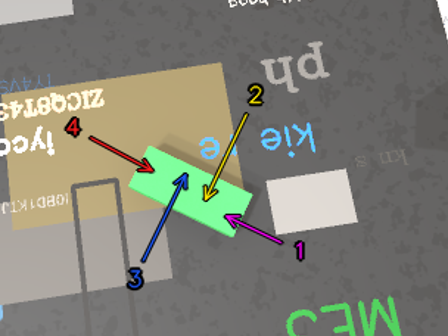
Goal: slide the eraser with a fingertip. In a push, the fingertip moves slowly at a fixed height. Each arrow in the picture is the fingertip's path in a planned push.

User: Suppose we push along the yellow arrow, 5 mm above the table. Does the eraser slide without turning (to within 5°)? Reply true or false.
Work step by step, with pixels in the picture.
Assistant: The push goes from (246, 114) to (205, 199).
In the picture, it goes mostly down.
The center of mass is at (190, 191).
The push's line passes right of the center of mass.
Pushing down, right of the center of mass, turns it clockwise.
Answer: false
